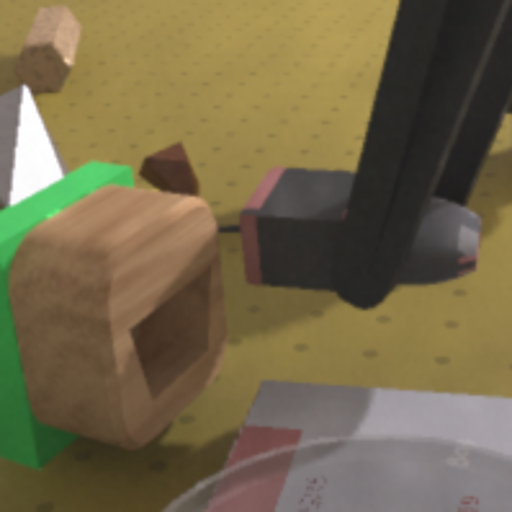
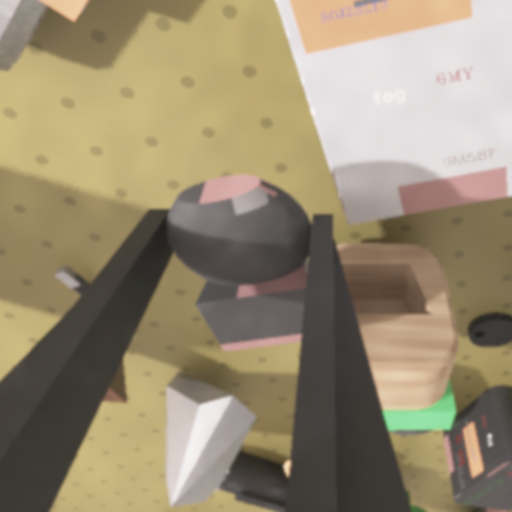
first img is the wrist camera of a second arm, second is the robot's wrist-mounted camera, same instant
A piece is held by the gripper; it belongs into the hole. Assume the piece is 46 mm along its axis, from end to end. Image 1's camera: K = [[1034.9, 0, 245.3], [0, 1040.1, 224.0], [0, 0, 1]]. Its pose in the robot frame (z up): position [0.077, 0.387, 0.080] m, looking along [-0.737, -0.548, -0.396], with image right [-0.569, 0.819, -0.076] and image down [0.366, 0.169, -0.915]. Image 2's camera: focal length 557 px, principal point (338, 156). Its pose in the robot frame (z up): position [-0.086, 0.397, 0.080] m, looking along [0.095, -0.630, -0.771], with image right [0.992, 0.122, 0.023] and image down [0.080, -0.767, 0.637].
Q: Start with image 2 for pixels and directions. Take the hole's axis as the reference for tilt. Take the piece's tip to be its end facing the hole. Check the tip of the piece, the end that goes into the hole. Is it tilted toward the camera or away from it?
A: Toward the camera

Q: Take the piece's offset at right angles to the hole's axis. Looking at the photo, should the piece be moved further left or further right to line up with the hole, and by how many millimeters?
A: Further right, 26.4 mm

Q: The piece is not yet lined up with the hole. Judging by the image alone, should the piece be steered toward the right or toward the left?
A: Toward the right

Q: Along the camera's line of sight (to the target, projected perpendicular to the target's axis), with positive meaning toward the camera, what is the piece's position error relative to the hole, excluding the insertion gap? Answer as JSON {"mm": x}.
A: {"mm": 13.7}

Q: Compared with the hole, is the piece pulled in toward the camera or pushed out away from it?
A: Pulled in

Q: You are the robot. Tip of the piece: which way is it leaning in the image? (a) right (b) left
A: a

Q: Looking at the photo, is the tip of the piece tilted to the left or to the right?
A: To the right.
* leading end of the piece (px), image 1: (255, 227)
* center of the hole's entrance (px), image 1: (177, 335)
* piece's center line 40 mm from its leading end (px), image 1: (449, 241)
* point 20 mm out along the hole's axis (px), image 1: (266, 356)
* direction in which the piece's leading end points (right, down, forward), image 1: [-0.97, -0.07, 0.24]
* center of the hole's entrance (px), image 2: (378, 287)
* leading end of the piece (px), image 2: (280, 317)
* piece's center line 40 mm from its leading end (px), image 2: (227, 208)
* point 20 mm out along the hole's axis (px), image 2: (384, 240)
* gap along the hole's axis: 3.6 mm
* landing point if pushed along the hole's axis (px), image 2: (281, 325)
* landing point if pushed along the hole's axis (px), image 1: (241, 224)

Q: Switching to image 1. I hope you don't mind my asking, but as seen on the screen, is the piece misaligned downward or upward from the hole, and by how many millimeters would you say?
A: Upward, 24.4 mm
